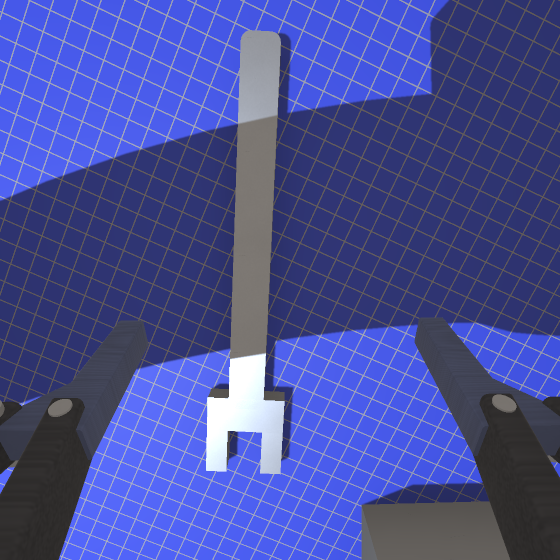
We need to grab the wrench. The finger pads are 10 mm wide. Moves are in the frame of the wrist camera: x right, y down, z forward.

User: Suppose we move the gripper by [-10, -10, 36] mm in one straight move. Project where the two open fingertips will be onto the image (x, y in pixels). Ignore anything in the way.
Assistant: [154, 295] and [360, 293]

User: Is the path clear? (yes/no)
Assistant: yes

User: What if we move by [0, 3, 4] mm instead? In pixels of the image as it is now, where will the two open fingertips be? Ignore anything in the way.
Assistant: [150, 339] and [411, 337]

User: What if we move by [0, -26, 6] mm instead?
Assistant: [152, 249] and [409, 247]

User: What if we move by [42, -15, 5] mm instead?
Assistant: [281, 283] and [540, 281]

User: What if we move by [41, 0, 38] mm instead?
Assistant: [278, 320] and [481, 318]
